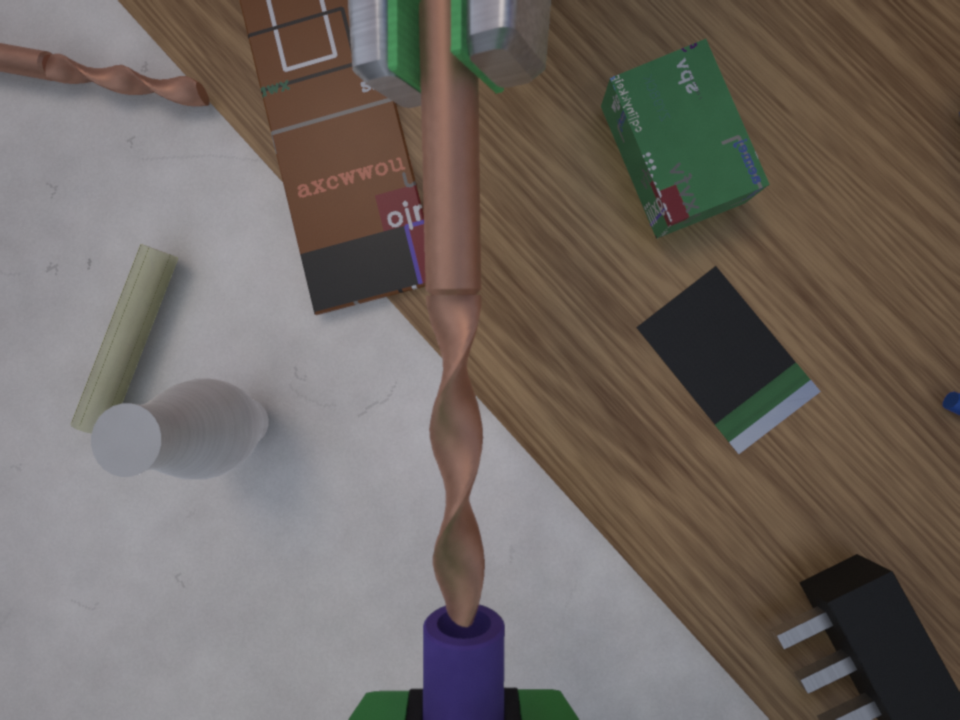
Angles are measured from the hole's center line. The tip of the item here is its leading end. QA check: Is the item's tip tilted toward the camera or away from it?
The tip is tilted 2° away from the camera.

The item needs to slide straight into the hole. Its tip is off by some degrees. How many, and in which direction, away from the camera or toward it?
2 degrees, away from the camera.

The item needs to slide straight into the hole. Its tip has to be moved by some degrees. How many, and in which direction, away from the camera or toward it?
2 degrees, toward the camera.

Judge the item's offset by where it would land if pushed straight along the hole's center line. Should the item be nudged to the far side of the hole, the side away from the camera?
Yes

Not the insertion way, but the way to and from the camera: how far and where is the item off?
1.3 mm too close to the camera

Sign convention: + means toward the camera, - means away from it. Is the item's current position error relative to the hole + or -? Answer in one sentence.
The error is +.

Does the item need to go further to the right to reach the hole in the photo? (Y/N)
Y

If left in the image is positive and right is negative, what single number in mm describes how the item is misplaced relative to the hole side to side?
+0.7 mm

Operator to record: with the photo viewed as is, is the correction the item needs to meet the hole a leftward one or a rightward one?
Rightward
